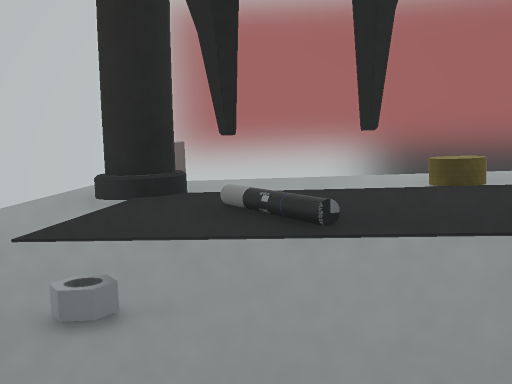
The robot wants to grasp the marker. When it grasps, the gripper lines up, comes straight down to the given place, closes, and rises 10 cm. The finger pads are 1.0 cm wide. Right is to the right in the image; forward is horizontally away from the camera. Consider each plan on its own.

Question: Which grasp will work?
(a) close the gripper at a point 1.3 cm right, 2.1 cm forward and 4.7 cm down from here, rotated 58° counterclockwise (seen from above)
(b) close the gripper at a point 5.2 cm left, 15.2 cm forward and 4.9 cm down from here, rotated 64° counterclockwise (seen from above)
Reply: (a)

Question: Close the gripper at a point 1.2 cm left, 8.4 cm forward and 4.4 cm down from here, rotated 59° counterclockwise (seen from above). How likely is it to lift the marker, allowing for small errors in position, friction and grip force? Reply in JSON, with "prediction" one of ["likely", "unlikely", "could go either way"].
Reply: {"prediction": "could go either way"}

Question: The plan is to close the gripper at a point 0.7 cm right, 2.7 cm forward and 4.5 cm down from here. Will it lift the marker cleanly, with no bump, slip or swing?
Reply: No

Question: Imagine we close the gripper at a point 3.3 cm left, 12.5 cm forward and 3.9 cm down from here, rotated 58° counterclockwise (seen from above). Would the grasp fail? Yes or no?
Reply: Yes

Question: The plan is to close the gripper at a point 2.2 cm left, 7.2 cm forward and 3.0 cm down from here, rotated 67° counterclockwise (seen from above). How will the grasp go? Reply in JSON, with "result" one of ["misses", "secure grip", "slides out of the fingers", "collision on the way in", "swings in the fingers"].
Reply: {"result": "misses"}

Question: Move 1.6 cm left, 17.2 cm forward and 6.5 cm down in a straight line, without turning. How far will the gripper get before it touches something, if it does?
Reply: About 11.5 cm

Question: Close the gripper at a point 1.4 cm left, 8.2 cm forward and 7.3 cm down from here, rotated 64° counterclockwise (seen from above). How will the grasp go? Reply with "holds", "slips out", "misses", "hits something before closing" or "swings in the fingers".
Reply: hits something before closing

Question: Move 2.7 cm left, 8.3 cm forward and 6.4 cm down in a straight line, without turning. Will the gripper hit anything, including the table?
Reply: Yes

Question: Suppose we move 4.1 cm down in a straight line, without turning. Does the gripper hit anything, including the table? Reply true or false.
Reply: false

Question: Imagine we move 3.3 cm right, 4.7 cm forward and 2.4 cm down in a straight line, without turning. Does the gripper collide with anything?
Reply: No.
